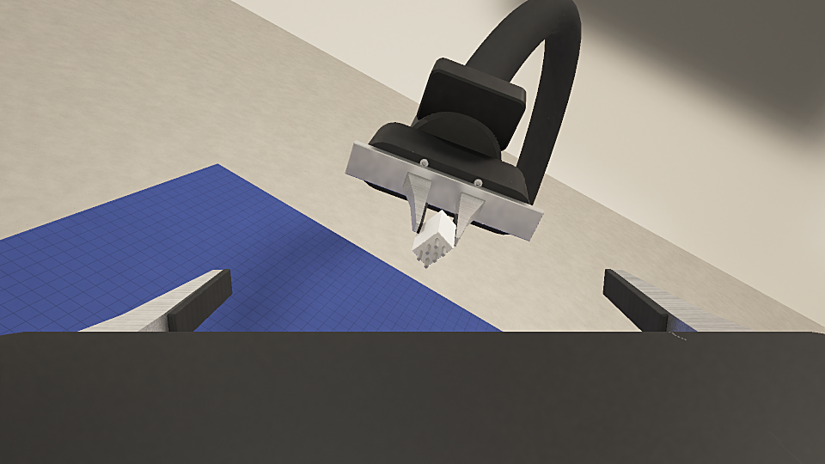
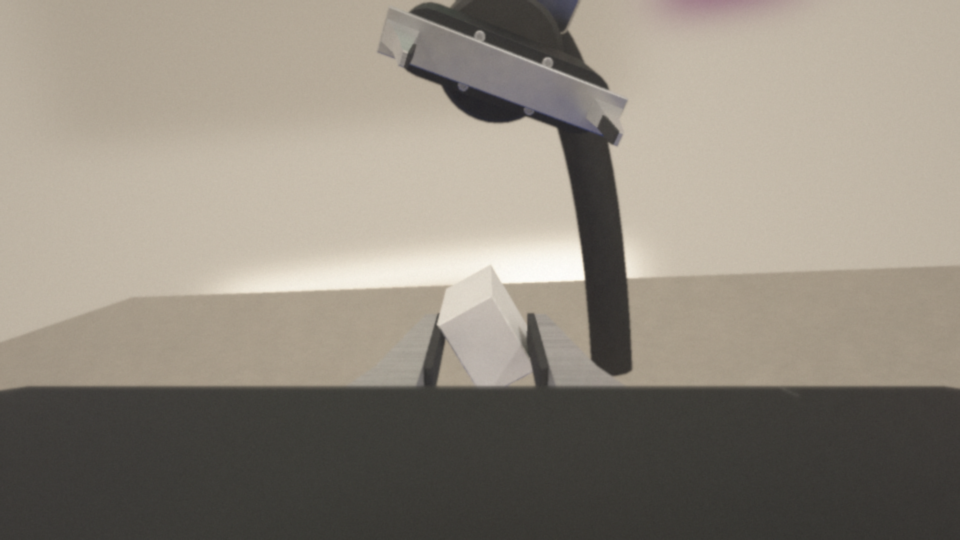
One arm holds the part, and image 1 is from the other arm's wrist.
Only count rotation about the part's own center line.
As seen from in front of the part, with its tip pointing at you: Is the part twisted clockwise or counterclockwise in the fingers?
clockwise

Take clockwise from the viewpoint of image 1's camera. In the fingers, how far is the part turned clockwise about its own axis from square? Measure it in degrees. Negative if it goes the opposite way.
30

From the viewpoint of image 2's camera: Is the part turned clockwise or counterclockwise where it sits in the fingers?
counterclockwise

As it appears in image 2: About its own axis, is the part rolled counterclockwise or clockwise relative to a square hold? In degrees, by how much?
counterclockwise, 30 degrees

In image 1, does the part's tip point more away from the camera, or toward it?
toward
